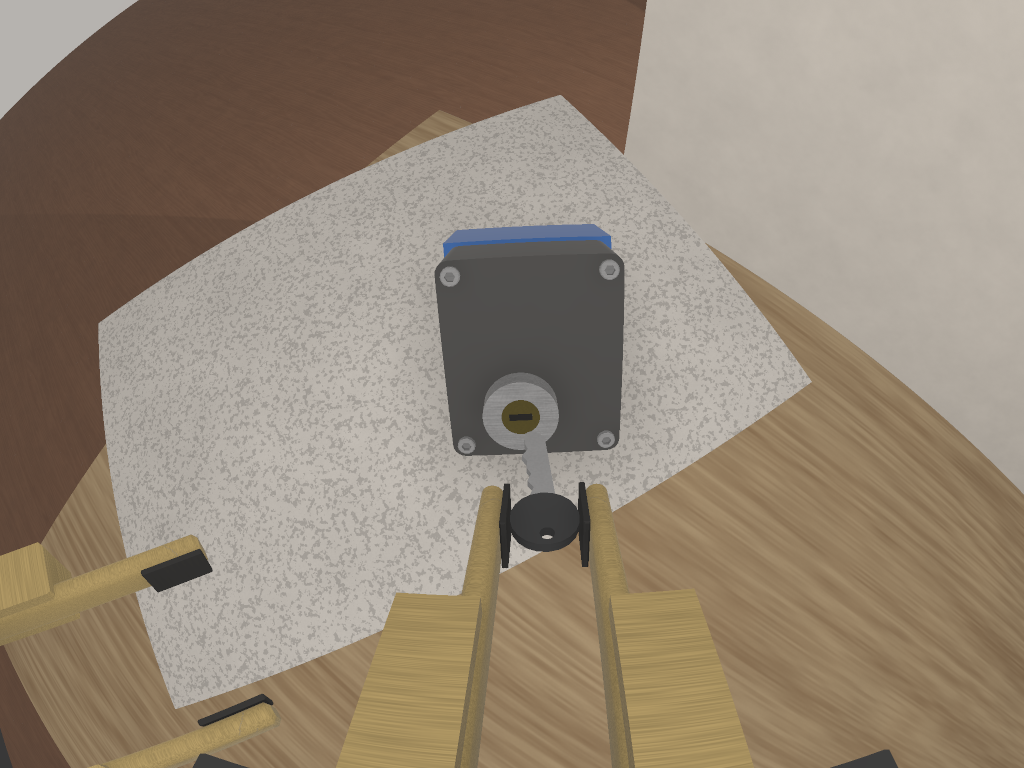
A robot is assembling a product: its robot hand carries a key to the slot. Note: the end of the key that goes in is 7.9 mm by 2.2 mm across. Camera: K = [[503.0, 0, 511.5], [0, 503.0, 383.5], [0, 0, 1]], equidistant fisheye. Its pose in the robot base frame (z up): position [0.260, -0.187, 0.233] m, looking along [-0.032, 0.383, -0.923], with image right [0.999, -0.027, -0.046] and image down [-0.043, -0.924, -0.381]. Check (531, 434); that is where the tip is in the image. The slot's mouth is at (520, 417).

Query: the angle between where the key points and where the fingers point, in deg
15°
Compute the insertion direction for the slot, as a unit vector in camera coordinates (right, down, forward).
[0.01, -0.41, 0.91]
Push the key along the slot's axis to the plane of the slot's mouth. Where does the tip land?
(530, 409)
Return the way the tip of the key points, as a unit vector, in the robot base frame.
[-0.07, 0.82, -0.57]
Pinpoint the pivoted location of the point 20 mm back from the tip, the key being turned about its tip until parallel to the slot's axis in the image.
(532, 468)
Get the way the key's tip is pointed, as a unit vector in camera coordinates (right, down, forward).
[-0.07, -0.54, 0.84]
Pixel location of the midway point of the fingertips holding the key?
(544, 504)
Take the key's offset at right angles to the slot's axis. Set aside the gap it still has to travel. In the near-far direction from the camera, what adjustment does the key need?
Move it farther from the camera.
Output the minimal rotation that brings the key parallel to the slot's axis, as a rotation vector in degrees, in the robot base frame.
[-9, -3, -3]
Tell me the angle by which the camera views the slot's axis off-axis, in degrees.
28°
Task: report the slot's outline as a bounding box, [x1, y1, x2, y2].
[509, 413, 532, 421]
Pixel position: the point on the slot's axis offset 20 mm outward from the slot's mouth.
(520, 445)
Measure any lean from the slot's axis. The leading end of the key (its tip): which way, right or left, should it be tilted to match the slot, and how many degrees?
Right, 4°
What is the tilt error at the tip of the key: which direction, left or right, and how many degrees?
Left, 4°
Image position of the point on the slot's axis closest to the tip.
(520, 442)
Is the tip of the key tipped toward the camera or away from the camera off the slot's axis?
toward
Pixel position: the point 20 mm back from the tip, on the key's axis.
(537, 476)
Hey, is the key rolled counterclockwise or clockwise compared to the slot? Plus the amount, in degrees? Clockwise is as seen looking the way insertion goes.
clockwise, 1°
